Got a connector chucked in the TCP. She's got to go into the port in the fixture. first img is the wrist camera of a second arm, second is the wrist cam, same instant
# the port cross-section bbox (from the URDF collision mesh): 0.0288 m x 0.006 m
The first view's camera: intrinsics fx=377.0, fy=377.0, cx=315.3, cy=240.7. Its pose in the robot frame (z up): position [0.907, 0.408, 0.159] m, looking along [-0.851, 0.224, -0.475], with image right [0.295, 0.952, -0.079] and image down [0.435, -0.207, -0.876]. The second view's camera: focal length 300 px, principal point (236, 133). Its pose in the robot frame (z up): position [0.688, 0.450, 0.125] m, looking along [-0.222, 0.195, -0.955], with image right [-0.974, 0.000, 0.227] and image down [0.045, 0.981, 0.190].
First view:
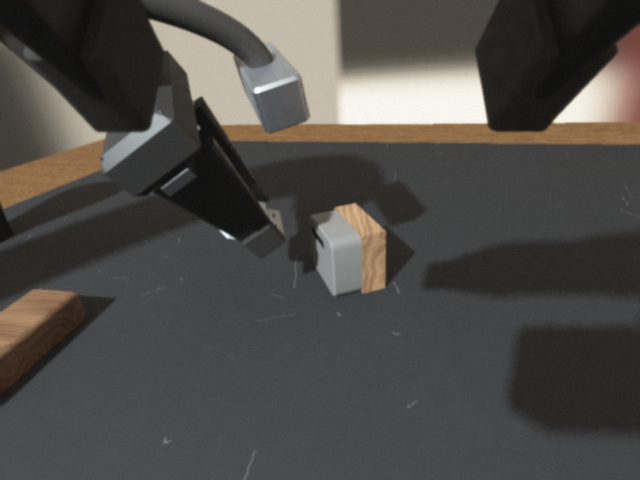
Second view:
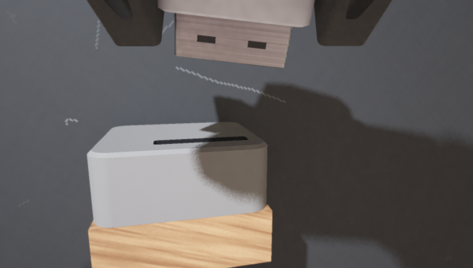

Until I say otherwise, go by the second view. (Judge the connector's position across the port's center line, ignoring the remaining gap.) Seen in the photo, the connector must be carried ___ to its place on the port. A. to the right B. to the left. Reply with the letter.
B

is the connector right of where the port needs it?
yes

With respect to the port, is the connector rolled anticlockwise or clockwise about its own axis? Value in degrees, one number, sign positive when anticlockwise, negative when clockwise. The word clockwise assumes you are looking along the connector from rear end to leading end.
-13.8

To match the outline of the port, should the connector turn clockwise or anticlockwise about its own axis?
anticlockwise

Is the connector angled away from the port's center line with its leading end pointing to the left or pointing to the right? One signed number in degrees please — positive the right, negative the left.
-4.4

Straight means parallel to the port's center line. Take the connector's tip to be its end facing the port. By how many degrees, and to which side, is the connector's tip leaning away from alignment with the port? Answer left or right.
4.4 degrees, left

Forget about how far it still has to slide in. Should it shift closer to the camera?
No

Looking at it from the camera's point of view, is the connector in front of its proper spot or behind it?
front

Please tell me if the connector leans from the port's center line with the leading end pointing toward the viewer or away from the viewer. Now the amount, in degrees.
away, 21.5°
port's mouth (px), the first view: (317, 236)
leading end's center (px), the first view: (280, 225)
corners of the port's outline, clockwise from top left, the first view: (311, 224), (323, 241), (324, 249), (311, 232)
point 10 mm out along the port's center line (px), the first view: (303, 239)
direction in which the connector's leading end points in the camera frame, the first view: [0.92, 0.14, 0.37]
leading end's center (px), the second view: (230, 59)
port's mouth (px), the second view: (201, 140)
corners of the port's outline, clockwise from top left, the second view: (153, 140), (244, 136), (249, 139), (153, 144)
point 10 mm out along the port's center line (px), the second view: (201, 107)
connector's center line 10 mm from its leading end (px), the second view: (234, 19)
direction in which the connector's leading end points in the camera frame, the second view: [-0.10, 0.84, 0.53]
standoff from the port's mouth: 24 mm
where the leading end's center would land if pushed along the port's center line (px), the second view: (230, 147)
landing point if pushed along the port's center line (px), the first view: (313, 218)

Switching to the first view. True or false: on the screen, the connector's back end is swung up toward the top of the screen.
True

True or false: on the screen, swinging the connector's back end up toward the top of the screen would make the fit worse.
True
